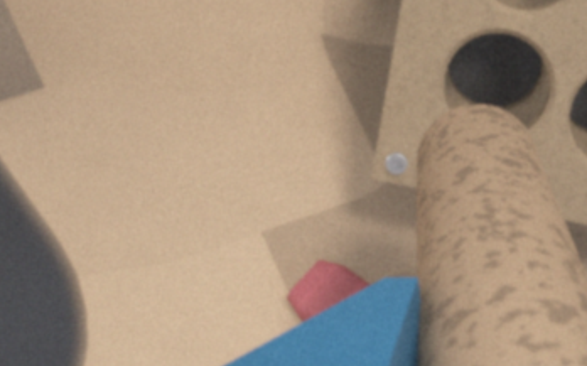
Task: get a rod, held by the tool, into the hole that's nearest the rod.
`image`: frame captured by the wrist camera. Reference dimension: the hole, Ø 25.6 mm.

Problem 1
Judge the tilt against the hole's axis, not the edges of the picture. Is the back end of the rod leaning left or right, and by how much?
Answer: Right, 4°
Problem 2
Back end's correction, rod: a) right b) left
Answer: b
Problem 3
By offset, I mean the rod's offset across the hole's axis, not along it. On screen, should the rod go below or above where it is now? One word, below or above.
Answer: above
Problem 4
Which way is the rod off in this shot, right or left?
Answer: It's off to the left.
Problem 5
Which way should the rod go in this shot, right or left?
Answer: It should go right.
